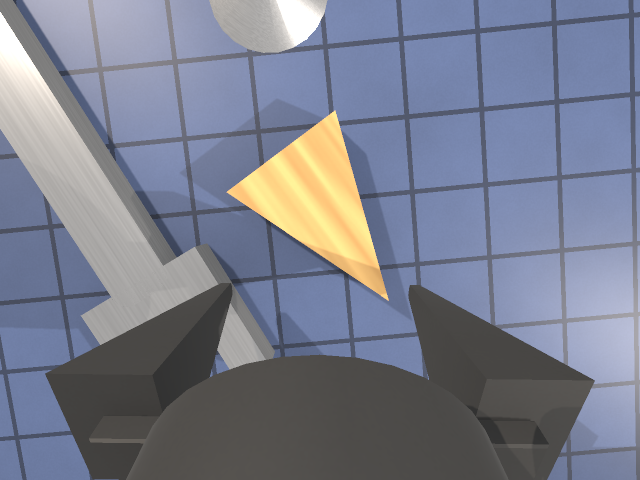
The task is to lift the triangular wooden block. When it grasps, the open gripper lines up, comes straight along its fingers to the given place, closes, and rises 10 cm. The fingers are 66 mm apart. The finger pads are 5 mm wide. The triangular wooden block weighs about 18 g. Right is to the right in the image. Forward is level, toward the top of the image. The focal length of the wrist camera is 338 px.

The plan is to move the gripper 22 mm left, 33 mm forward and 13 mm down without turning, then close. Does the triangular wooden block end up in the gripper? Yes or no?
No
